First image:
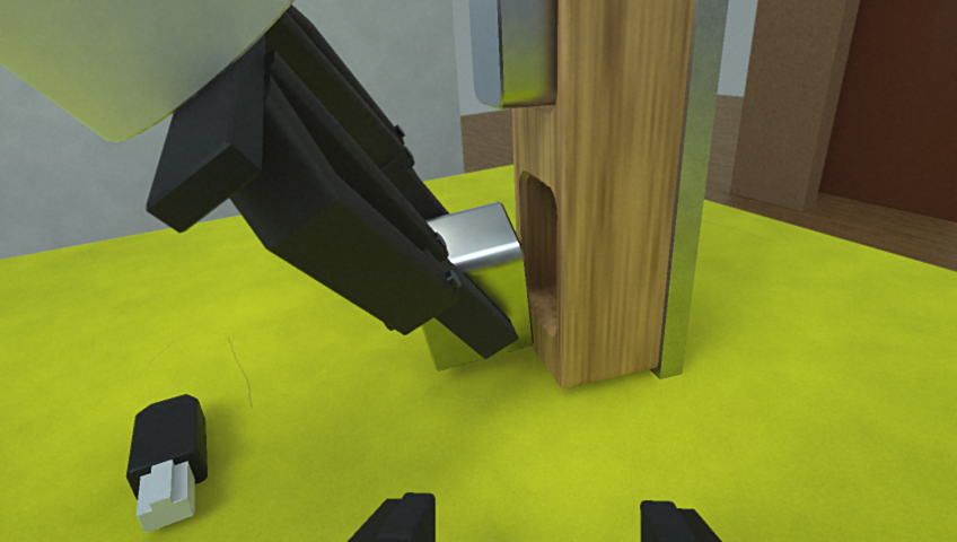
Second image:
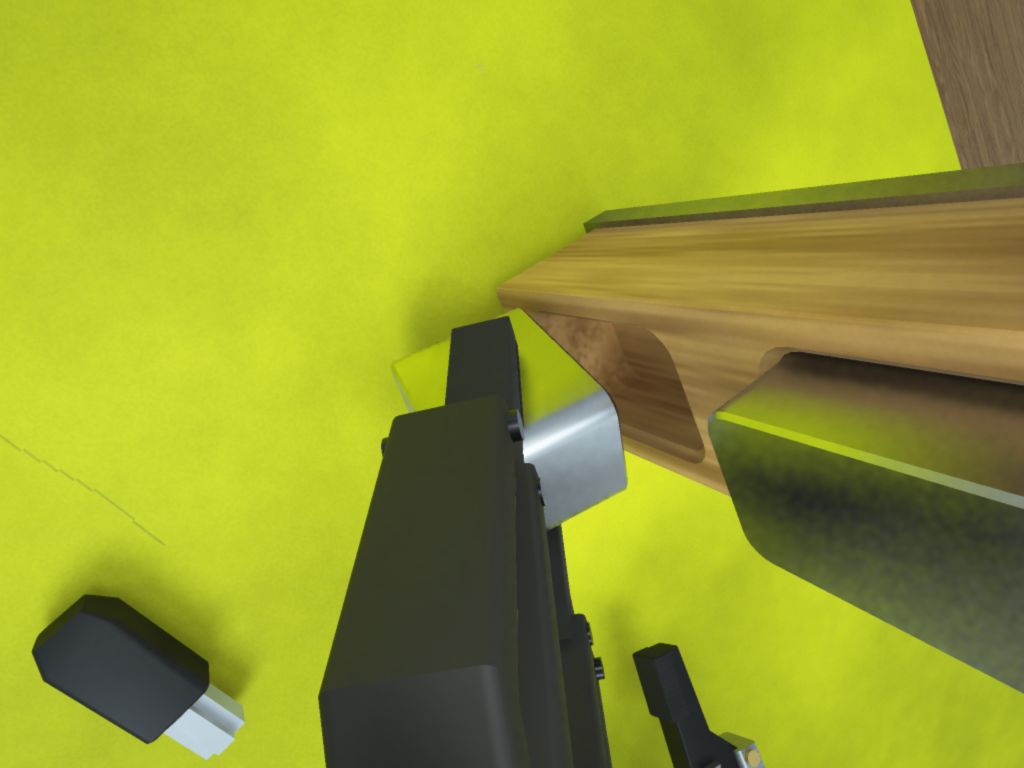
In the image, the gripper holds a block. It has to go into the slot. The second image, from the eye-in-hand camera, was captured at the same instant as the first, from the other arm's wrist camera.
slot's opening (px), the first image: (537, 253)
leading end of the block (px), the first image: (517, 275)
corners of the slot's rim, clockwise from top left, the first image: (520, 172), (554, 195), (554, 336), (524, 298)
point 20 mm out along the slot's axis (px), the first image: (480, 263)
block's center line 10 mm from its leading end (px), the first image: (489, 283)
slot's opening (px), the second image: (609, 381)
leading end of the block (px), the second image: (570, 392)
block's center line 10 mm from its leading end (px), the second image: (533, 410)
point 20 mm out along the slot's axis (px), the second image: (542, 428)
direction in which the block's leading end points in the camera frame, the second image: [0.89, -0.41, 0.21]
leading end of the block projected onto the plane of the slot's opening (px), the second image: (593, 376)
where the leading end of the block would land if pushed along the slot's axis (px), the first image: (537, 272)
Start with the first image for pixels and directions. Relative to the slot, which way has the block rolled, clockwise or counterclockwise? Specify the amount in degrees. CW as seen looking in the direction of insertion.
clockwise, 18°
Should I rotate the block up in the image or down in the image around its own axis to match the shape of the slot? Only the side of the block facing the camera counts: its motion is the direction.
up
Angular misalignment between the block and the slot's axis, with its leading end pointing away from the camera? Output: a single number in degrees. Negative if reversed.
-9
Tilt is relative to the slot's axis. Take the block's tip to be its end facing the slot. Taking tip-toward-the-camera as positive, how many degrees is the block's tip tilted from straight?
9 degrees
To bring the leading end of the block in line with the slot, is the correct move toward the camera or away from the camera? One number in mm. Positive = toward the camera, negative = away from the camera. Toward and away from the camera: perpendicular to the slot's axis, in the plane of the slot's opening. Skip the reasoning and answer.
3
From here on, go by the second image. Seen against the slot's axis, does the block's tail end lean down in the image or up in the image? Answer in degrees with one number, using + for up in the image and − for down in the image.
9
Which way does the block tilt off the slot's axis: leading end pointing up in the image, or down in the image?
down
